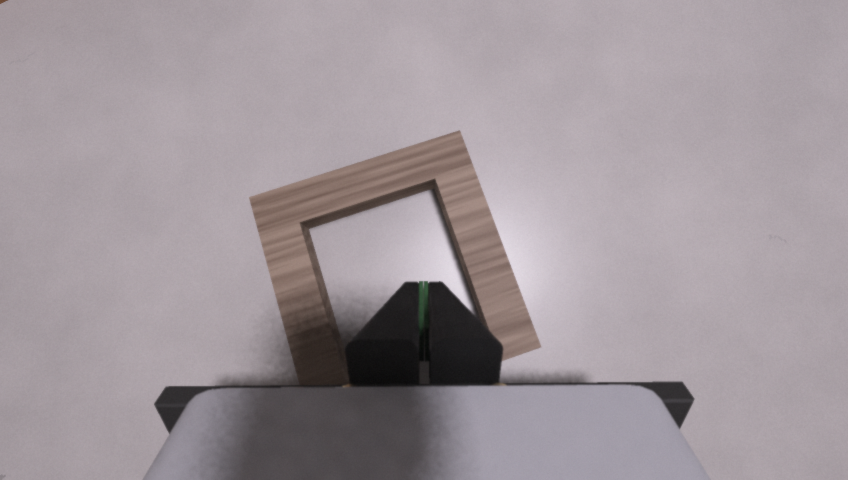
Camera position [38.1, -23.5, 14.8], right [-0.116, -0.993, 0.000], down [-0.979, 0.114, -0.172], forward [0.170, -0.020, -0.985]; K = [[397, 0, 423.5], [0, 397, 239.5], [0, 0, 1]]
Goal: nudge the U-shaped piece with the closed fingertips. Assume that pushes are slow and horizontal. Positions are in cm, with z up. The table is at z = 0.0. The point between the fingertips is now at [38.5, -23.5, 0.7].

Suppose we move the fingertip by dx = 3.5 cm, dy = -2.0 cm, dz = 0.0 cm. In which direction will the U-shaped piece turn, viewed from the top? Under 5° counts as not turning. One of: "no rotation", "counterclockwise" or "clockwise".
counterclockwise

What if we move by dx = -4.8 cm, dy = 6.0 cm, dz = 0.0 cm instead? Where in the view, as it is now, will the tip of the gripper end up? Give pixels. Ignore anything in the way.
[257, 464]
